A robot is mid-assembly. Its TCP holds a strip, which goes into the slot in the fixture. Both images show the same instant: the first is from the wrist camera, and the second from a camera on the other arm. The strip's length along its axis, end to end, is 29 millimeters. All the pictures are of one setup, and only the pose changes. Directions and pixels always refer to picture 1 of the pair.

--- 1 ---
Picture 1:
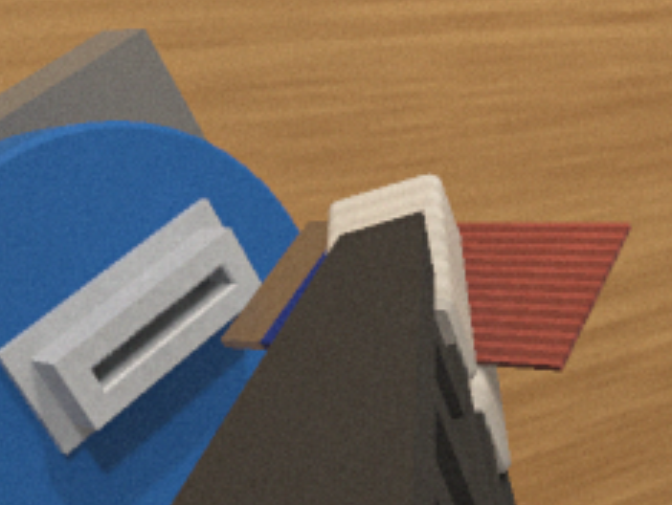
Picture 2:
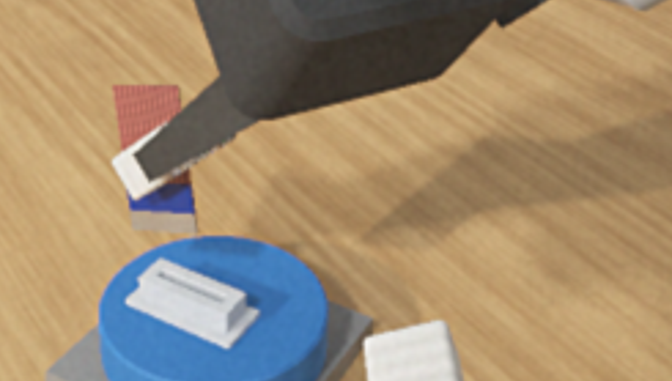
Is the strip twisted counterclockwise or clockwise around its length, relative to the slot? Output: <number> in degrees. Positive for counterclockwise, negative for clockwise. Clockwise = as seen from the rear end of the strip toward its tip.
6
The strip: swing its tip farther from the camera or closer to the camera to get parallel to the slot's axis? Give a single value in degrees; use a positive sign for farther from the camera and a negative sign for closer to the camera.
16
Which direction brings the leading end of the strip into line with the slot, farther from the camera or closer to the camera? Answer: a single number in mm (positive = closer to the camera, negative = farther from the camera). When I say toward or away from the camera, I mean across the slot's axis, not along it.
1.8

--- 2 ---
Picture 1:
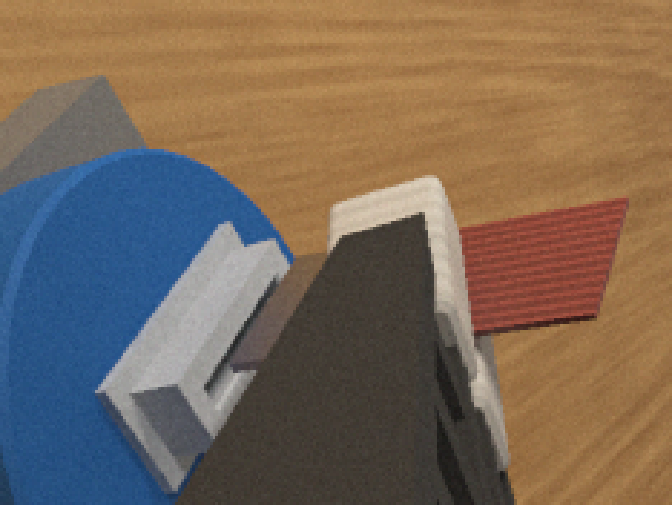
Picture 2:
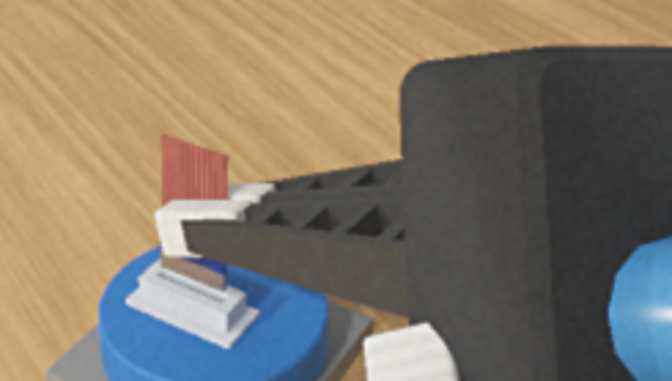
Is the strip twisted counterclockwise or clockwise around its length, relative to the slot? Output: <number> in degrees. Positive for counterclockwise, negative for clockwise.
0
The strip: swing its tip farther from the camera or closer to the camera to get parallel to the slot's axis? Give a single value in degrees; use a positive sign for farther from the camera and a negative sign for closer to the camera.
2
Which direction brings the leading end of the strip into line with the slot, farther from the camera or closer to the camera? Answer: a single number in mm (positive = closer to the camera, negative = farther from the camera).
-5.0

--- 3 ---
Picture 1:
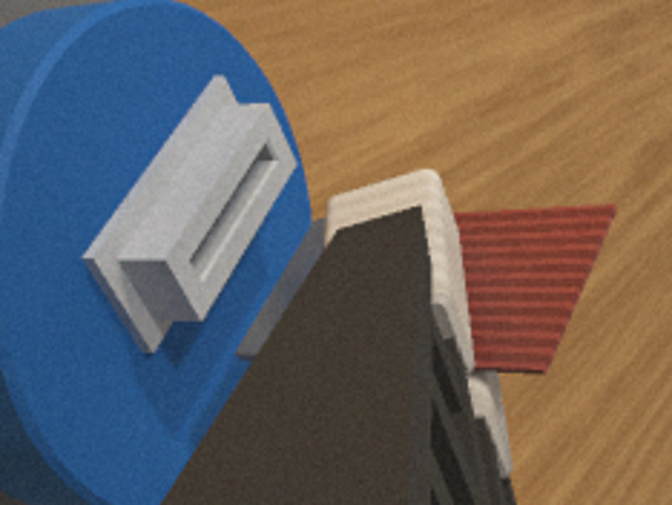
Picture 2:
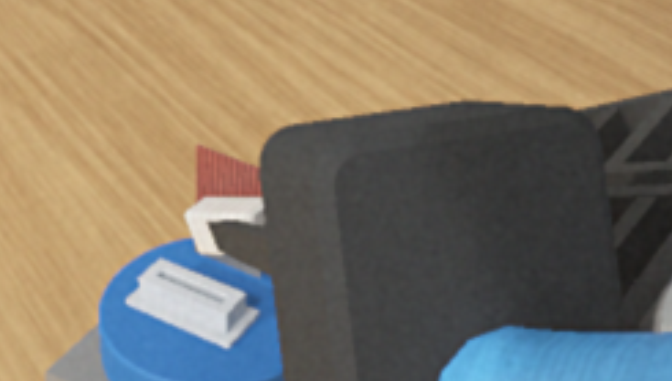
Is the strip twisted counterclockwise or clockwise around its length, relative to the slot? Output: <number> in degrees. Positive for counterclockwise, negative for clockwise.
6
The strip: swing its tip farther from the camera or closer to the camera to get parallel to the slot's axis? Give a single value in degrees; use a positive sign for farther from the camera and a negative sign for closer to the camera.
-13
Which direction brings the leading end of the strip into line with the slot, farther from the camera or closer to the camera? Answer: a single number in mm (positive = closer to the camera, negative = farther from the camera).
-2.3

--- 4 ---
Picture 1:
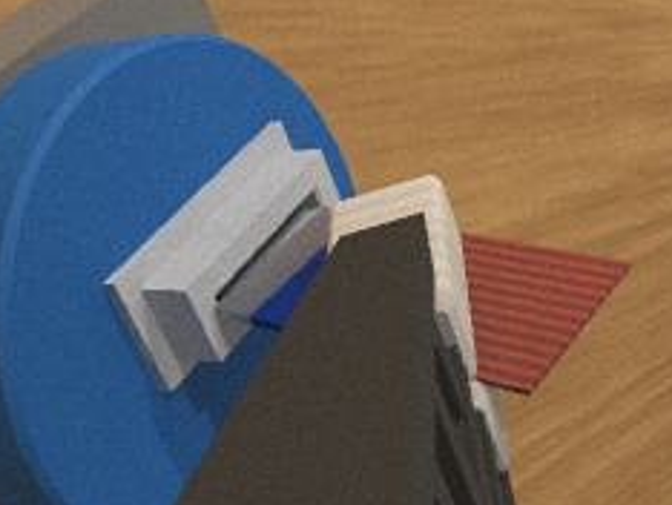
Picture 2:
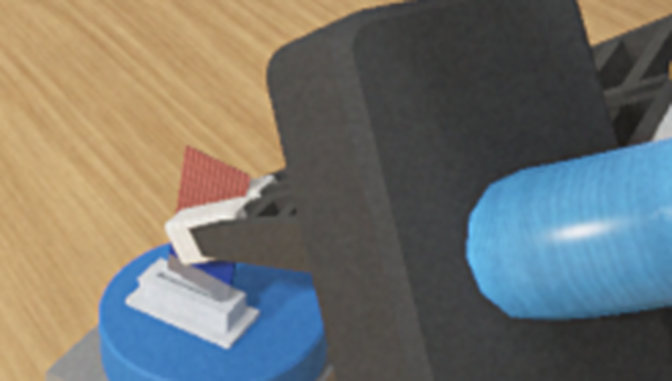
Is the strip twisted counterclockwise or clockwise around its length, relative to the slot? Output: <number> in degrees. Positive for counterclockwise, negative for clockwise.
0
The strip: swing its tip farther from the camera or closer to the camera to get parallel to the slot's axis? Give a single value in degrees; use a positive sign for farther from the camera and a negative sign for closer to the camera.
-3
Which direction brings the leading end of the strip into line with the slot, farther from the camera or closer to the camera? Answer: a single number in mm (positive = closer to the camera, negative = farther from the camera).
-1.5
